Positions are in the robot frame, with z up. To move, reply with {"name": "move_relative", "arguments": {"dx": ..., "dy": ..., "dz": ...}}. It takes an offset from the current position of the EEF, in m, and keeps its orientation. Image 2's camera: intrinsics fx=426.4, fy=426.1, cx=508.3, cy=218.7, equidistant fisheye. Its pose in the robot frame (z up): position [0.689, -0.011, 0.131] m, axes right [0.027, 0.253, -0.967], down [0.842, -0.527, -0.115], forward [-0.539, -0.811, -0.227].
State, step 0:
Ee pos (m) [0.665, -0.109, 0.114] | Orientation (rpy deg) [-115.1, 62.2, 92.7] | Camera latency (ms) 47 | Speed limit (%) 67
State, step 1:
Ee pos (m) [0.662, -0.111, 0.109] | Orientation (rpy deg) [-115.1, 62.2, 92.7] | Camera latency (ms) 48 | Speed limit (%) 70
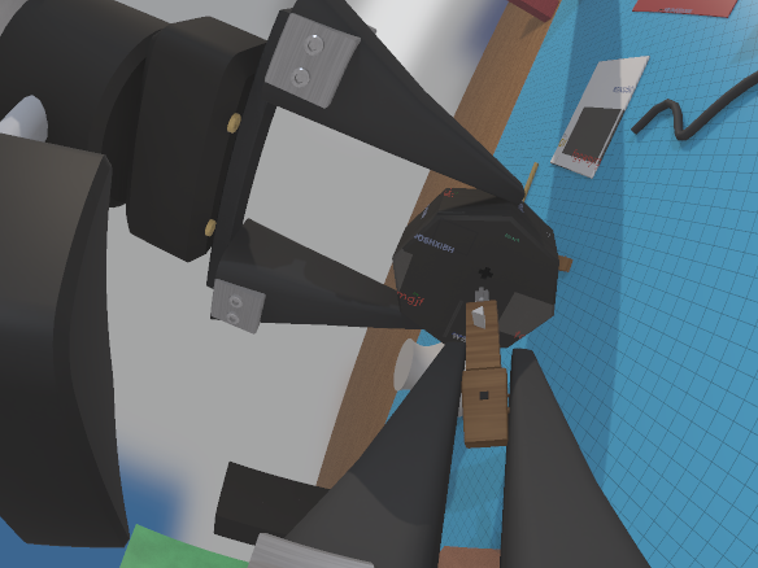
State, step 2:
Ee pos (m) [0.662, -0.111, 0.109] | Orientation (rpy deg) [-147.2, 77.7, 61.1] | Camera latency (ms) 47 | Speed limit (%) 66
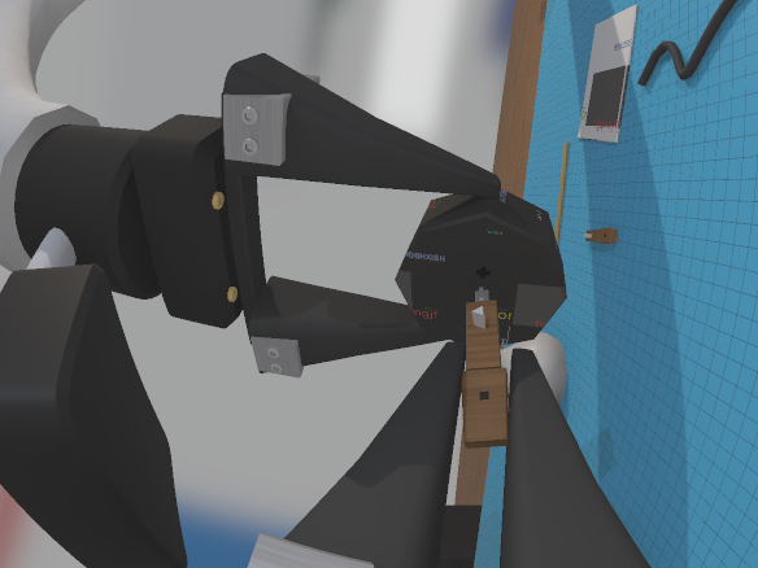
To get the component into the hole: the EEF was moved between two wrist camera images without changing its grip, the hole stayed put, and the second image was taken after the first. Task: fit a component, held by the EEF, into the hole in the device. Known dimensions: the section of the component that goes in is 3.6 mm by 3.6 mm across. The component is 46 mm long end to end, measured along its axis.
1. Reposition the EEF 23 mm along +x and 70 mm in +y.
{"name": "move_relative", "arguments": {"dx": 0.023, "dy": 0.070, "dz": 0.000}}
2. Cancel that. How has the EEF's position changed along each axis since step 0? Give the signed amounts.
[-0.003, -0.002, -0.005]
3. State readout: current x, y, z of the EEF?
[0.662, -0.111, 0.109]
